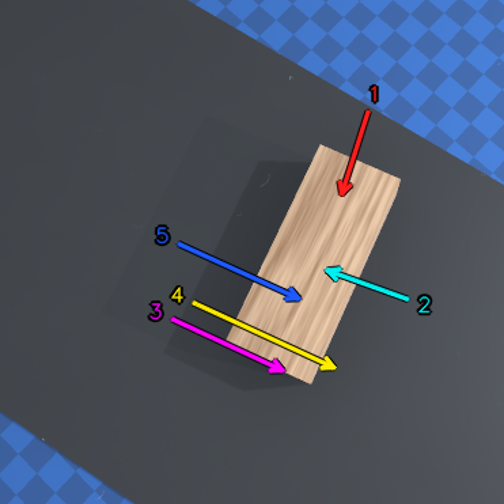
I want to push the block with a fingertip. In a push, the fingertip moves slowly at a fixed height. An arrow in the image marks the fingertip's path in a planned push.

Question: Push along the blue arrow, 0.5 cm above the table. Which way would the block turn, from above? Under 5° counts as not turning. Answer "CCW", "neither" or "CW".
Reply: CCW
